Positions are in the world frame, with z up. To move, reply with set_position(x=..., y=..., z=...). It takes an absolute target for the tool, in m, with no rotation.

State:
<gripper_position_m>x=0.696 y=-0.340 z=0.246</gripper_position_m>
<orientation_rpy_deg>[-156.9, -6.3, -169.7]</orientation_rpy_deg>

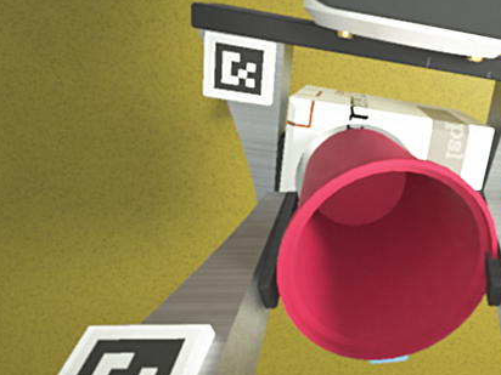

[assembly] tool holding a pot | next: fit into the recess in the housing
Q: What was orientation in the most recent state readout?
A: [-156.9, -6.3, -169.7]

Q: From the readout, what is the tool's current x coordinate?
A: 0.696
